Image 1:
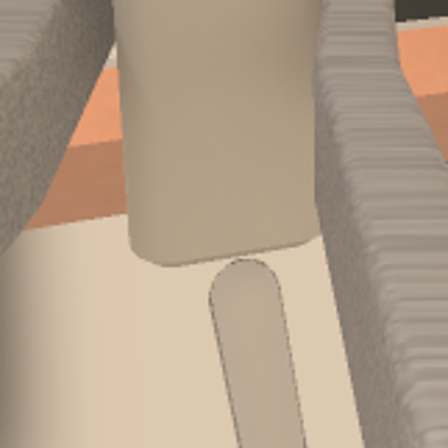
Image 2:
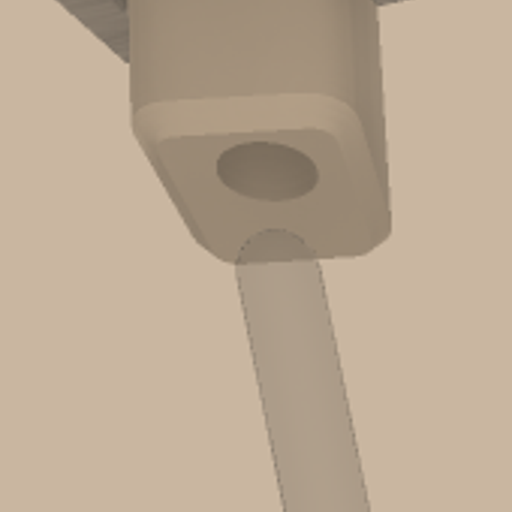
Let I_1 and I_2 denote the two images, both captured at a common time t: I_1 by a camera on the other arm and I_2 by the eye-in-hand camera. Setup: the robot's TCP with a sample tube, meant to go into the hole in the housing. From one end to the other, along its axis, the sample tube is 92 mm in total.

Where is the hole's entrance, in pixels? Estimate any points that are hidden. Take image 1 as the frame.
(238, 219)
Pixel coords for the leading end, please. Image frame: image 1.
(240, 271)
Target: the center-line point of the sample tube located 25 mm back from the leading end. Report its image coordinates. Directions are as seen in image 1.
(267, 416)
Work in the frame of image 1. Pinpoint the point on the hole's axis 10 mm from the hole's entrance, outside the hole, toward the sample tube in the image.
(240, 294)
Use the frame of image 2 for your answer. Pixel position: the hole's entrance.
(268, 172)
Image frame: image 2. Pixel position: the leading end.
(271, 233)
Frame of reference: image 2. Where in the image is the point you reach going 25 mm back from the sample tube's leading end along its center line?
(319, 475)
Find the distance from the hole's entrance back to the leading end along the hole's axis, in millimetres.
7 mm
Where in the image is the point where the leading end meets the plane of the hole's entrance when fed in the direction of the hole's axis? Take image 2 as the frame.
(268, 172)
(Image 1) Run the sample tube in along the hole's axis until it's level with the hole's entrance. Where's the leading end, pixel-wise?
(238, 219)
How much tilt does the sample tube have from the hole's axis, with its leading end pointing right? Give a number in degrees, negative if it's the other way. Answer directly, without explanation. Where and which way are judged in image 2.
-8
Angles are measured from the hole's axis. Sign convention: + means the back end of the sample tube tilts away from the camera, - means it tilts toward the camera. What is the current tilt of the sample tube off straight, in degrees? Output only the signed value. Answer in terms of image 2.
+7
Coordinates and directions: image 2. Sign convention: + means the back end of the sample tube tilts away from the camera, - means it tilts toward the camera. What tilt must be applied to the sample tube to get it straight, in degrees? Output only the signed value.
-7
